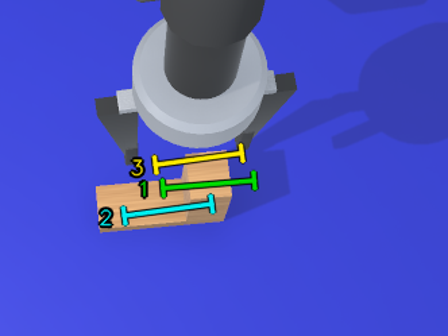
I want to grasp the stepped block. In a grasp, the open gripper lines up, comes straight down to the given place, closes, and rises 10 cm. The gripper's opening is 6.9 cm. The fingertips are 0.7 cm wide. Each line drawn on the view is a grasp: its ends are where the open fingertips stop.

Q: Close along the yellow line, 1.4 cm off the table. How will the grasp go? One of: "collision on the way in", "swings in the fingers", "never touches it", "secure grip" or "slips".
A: never touches it
